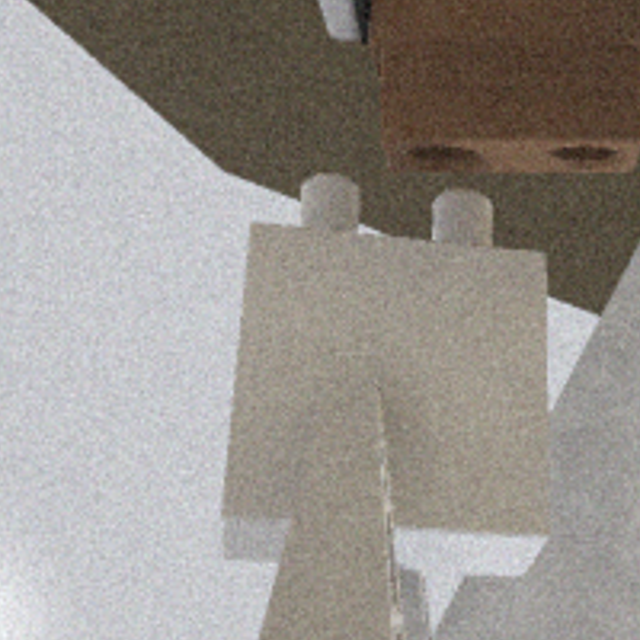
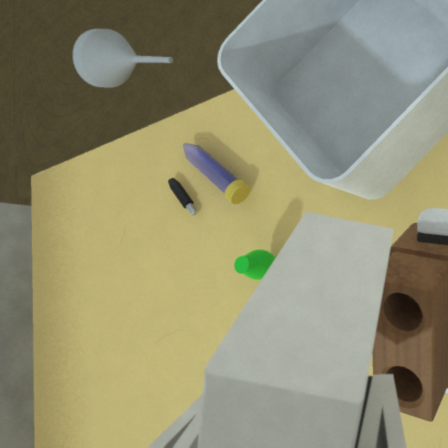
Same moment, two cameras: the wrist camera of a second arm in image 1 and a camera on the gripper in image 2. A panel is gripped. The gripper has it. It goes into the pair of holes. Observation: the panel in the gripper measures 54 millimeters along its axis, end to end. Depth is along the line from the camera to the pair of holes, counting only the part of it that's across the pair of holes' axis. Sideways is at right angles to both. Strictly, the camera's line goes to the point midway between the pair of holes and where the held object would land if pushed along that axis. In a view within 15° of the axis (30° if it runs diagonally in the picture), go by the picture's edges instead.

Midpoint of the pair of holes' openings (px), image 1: [511, 158]
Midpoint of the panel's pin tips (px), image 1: [397, 195]
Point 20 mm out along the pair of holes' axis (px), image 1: [511, 303]
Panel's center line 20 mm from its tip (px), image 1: [391, 316]
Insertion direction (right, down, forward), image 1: [0.00, -0.99, 0.11]
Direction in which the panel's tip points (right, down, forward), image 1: [0.00, -0.90, 0.43]
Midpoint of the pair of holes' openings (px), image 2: [401, 351]
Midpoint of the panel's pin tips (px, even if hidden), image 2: [345, 278]
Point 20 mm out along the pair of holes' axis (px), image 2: [360, 418]
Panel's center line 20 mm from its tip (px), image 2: [325, 336]
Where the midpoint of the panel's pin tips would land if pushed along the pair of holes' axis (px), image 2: [349, 274]
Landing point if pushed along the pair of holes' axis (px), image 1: [397, 182]

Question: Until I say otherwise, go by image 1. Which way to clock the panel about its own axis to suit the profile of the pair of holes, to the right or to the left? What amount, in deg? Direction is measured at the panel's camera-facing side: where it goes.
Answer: 11 degrees left

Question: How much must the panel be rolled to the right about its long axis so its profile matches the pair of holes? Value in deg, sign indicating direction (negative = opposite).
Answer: -11

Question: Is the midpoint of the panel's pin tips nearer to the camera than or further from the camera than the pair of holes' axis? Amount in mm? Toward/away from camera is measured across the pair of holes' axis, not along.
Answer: 13.5 mm further

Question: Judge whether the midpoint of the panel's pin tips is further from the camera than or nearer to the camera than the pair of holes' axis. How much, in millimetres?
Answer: 13.5 mm further

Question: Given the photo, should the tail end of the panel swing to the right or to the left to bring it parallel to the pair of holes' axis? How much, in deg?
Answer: 1 degree right

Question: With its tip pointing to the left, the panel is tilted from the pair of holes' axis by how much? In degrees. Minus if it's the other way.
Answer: -1

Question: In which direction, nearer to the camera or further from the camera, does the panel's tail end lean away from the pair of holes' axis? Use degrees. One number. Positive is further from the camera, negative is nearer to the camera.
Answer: -19

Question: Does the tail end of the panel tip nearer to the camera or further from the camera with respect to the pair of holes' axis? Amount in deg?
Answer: 19 degrees nearer

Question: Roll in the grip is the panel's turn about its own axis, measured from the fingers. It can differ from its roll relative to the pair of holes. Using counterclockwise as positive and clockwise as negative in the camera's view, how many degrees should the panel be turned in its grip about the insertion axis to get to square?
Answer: +16°

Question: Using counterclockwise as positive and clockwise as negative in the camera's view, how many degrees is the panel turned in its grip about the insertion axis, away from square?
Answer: -16°
